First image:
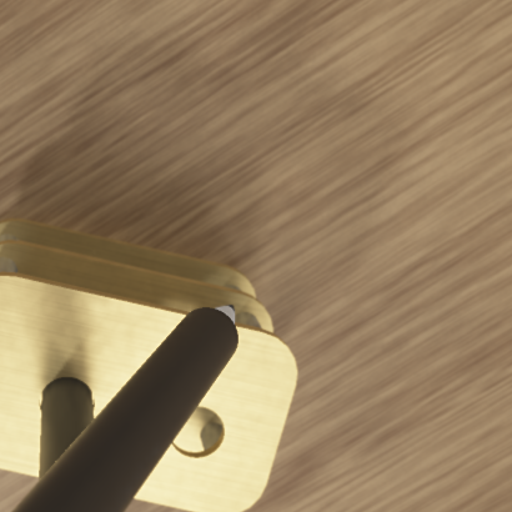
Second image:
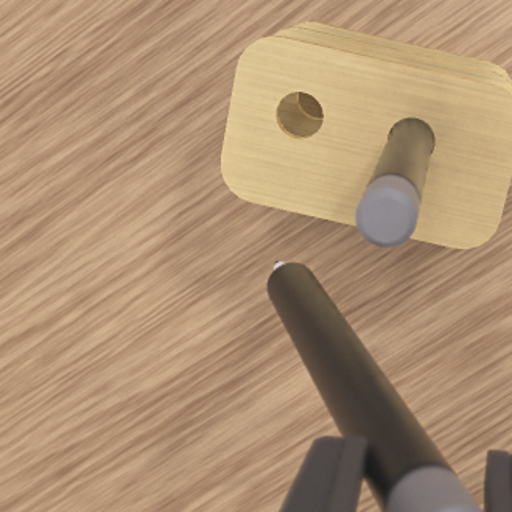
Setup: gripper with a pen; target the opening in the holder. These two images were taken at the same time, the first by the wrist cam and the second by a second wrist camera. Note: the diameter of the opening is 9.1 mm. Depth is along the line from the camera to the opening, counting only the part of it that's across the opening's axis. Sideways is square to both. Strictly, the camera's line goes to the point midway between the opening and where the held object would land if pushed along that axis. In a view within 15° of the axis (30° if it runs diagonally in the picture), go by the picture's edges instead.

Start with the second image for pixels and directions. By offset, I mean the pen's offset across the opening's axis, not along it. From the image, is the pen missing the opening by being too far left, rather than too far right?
Yes
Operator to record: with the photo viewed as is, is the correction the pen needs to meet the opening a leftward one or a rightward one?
Rightward
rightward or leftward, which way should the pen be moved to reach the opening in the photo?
rightward
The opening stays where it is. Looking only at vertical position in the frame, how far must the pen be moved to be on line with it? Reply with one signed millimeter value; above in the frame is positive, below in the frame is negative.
+25 mm
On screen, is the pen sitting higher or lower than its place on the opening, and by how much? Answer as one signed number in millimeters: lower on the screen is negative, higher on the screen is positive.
-25 mm
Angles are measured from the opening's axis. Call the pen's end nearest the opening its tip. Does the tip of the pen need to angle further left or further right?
Further right
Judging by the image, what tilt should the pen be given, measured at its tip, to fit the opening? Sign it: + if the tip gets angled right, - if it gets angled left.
21°
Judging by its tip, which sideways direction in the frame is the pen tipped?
Left
